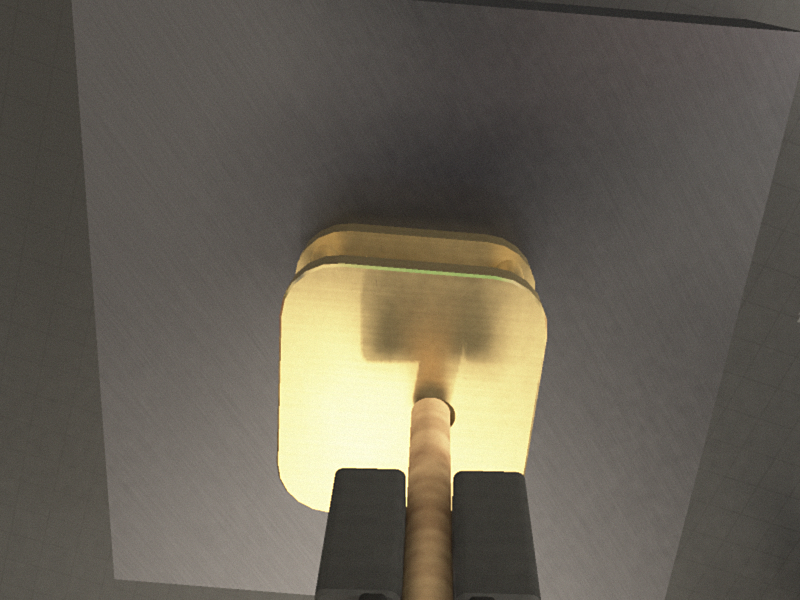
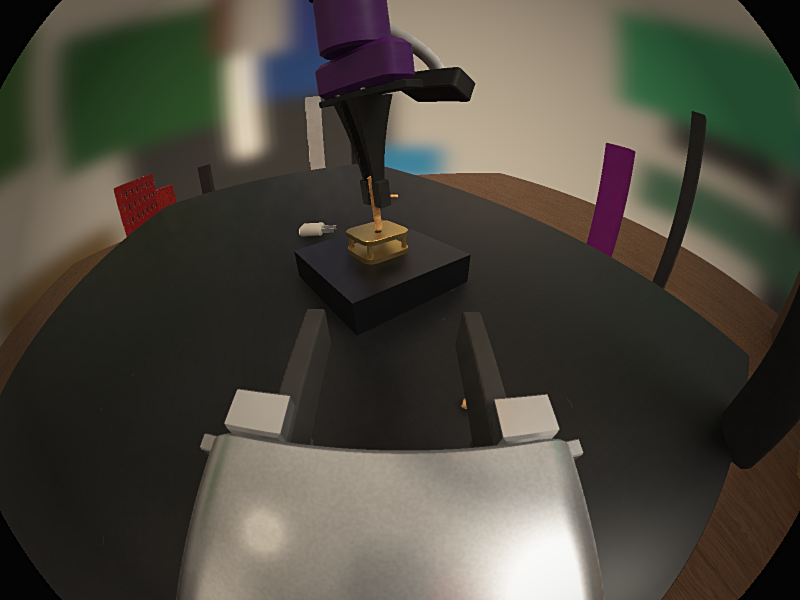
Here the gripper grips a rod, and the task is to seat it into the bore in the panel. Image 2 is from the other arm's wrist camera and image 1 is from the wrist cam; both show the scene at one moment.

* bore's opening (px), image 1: [435, 416]
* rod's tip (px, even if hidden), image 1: [430, 411]
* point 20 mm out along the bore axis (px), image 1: [436, 485]
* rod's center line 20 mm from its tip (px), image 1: [429, 492]
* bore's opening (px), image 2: [378, 231]
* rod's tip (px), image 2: [379, 229]
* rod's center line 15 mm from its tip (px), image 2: [376, 213]
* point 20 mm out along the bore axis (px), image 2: [377, 210]
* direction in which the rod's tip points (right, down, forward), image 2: [0.10, 0.78, 0.61]
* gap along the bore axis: 2 mm
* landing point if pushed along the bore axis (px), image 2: [379, 230]
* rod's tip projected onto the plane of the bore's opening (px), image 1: [430, 406]
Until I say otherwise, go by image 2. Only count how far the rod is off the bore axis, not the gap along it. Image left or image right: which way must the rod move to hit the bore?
Image left
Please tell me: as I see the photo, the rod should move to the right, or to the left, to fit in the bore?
To the left
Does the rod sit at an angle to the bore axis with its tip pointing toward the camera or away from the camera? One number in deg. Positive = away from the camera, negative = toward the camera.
3
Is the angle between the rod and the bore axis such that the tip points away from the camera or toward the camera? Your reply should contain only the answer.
away
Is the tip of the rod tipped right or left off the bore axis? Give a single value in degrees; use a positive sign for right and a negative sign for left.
5
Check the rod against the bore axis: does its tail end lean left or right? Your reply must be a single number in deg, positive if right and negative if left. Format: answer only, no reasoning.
-5
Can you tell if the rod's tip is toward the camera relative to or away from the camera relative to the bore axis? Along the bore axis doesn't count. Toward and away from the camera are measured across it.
away
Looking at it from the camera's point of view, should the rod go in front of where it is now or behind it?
front
